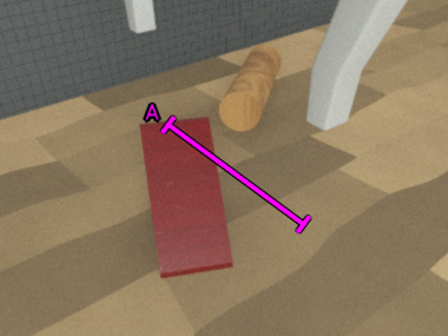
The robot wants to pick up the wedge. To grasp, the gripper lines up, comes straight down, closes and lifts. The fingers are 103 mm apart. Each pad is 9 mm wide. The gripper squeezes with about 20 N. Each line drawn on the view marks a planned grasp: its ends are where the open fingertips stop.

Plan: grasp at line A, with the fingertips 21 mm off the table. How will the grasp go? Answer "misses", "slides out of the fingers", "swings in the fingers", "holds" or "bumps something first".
slides out of the fingers
